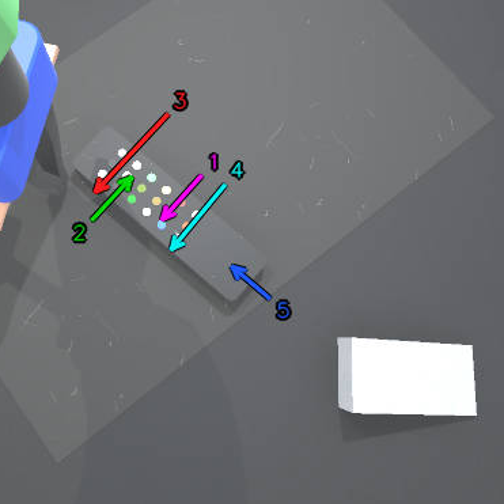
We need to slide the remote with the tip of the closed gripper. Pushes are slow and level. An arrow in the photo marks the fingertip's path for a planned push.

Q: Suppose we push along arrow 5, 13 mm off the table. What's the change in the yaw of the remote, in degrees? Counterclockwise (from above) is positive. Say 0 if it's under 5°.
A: 0
